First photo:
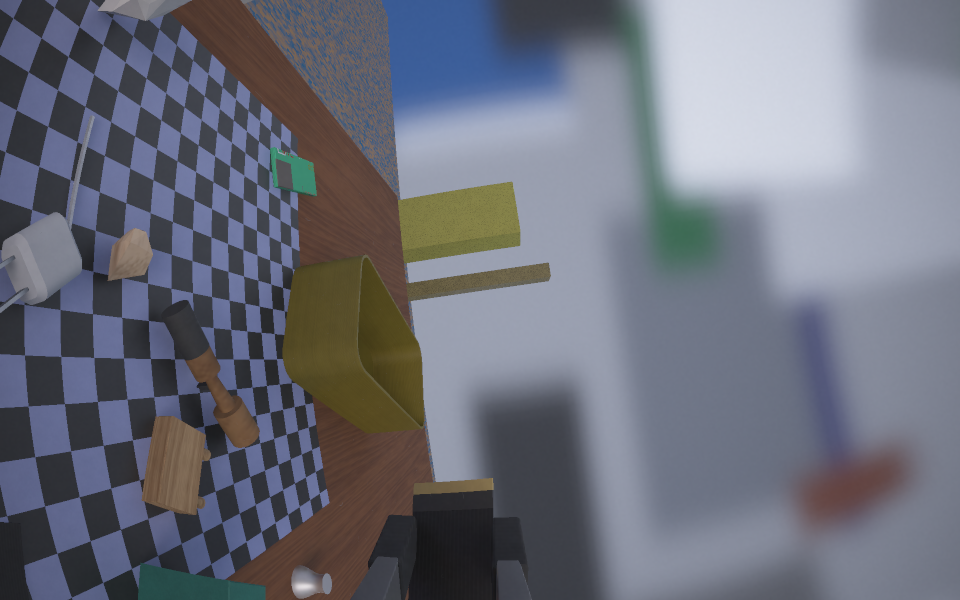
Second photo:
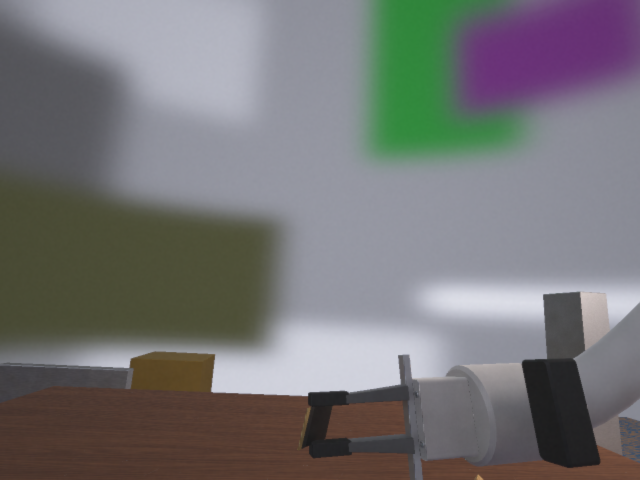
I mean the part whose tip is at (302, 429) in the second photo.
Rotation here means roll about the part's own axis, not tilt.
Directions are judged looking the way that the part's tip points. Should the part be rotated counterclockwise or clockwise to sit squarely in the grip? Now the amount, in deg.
17° clockwise
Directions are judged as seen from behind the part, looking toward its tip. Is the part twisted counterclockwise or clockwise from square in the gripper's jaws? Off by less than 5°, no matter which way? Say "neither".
counterclockwise
